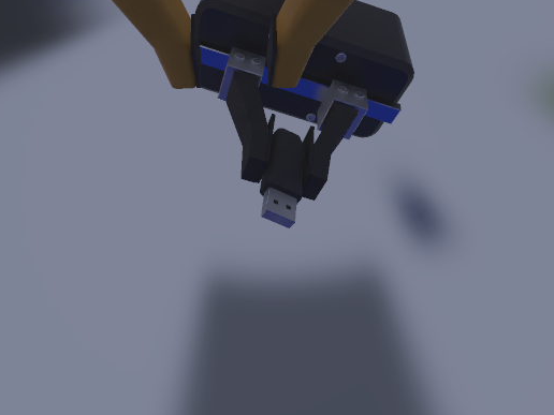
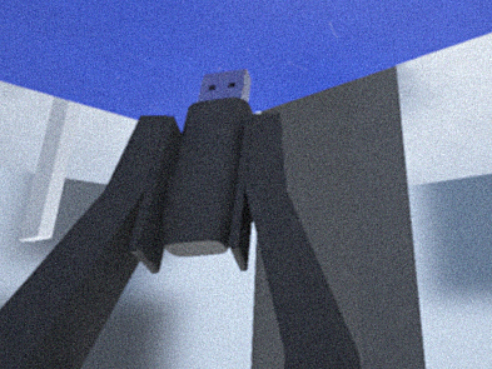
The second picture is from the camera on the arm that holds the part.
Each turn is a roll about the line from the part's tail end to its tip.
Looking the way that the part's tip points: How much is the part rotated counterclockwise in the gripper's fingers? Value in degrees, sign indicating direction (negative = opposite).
9.9
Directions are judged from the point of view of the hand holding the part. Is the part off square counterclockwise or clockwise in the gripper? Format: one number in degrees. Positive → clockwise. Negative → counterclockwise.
-9.9
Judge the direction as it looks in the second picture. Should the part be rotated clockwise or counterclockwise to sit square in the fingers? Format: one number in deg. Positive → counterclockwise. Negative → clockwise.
-9.9
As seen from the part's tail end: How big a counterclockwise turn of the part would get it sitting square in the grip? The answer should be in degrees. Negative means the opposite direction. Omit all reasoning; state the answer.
-9.9
